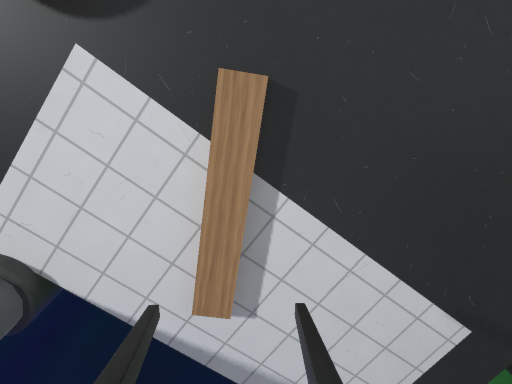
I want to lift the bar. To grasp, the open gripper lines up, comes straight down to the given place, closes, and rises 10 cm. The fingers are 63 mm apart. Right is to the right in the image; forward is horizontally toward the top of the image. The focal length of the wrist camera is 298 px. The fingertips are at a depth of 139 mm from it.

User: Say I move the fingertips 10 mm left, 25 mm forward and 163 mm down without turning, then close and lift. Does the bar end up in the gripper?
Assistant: Yes

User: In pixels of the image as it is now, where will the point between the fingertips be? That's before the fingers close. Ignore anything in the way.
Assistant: (228, 173)

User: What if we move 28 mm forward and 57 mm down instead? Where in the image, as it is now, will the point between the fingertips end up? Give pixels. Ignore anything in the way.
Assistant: (232, 210)

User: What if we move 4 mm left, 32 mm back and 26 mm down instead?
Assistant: (224, 325)

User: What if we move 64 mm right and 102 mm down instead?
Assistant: (316, 222)

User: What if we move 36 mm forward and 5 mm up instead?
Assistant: (224, 243)

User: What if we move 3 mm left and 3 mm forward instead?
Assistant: (220, 304)

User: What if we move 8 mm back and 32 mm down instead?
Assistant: (231, 283)

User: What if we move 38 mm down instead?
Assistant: (231, 265)

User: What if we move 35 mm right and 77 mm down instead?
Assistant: (283, 235)
